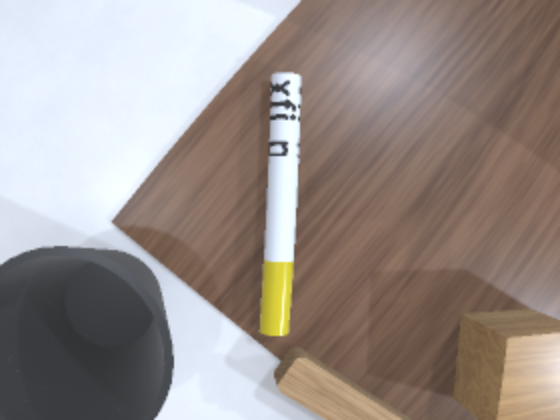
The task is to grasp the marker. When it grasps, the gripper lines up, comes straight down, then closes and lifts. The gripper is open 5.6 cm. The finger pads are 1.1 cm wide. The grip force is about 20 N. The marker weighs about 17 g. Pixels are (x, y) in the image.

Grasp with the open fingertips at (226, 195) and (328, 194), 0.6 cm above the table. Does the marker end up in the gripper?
Yes.
